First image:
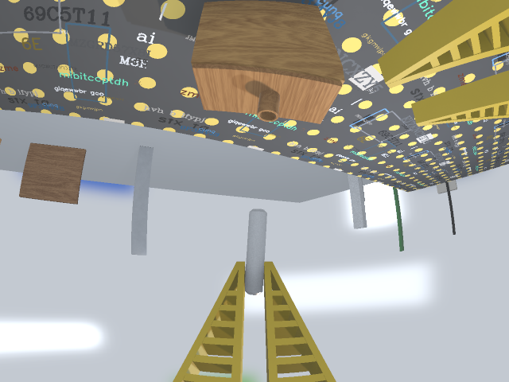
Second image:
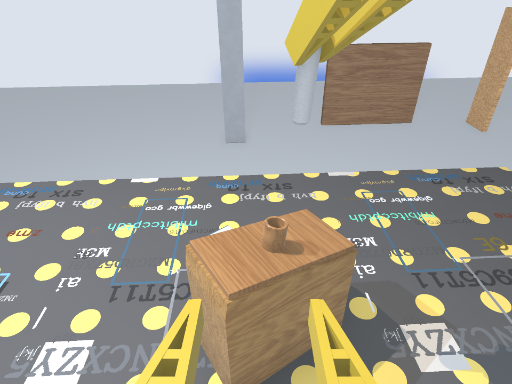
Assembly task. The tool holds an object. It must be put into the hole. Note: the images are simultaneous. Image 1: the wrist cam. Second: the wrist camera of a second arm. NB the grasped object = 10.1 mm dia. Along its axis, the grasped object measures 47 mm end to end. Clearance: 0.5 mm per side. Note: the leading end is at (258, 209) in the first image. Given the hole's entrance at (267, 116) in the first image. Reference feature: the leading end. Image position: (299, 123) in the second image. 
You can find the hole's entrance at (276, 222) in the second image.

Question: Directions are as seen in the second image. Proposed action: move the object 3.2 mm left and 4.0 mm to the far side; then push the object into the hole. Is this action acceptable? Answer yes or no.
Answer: No. Swing the object's back end 2° right, pivoting on its leading end. Then make that move, and push it straight in.
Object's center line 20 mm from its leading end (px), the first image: (256, 245)
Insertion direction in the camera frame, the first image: [0.11, -0.96, 0.24]
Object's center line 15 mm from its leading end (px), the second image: (304, 93)
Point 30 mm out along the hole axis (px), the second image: (284, 178)
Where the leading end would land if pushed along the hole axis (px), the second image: (281, 226)
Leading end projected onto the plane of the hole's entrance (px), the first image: (268, 112)
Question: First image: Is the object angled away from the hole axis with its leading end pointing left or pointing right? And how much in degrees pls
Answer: Left, 3°
